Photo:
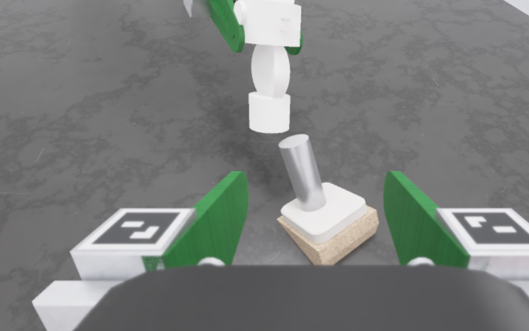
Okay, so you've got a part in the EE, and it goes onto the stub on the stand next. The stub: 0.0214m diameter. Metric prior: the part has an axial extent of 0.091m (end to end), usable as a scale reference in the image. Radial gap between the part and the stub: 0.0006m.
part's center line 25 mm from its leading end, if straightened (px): (257, 94)
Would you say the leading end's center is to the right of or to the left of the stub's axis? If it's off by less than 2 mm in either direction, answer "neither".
left
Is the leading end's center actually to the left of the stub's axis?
yes
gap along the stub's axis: 6.1 mm
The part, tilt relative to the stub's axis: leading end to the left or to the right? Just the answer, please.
left
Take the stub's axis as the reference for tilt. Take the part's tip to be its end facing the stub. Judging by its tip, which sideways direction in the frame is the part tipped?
Left
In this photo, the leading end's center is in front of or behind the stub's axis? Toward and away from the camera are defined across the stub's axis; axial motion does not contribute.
behind
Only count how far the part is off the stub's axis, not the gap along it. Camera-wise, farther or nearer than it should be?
Farther
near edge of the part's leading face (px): (270, 133)
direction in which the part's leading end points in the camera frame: [-0.07, 0.89, 0.45]
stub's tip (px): (293, 141)
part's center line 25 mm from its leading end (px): (269, 93)
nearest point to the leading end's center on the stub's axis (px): (291, 132)
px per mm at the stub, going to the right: 1.5
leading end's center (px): (269, 127)
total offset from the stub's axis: 29.4 mm
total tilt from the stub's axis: 19°
